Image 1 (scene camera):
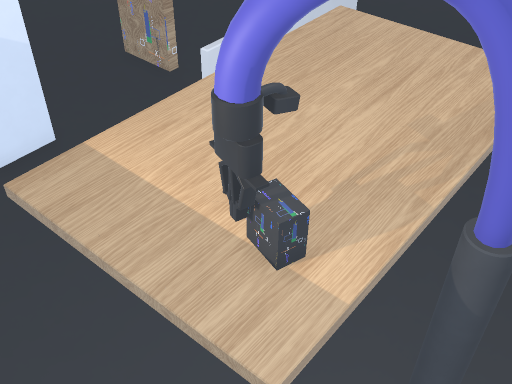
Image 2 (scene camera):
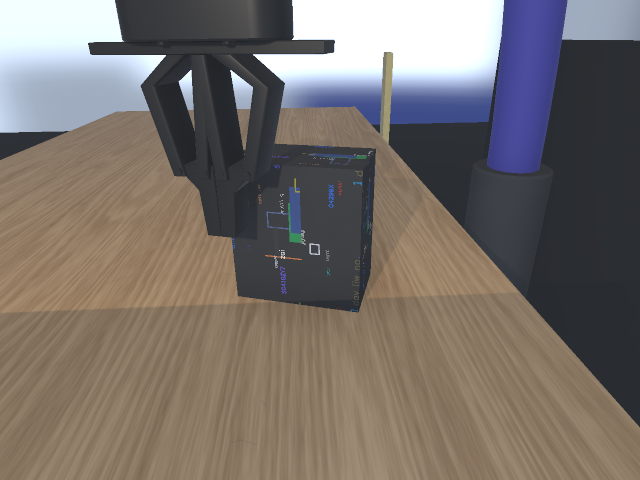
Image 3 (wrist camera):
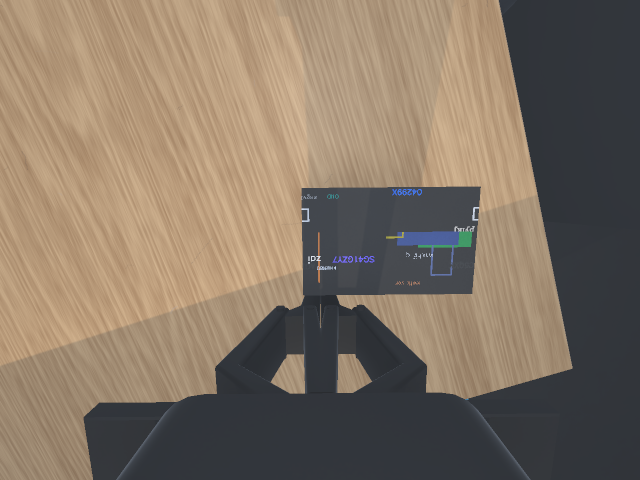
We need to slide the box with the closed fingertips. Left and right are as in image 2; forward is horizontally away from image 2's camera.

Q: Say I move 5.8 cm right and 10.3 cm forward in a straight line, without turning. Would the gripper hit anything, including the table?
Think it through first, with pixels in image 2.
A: Path of the gripper's tip: [229, 229] to [324, 178]
Height above the table: 6.0 cm to 6.0 cm
After 0.6 cm, a finger hits the box at [231, 162].
Answer: Yes.
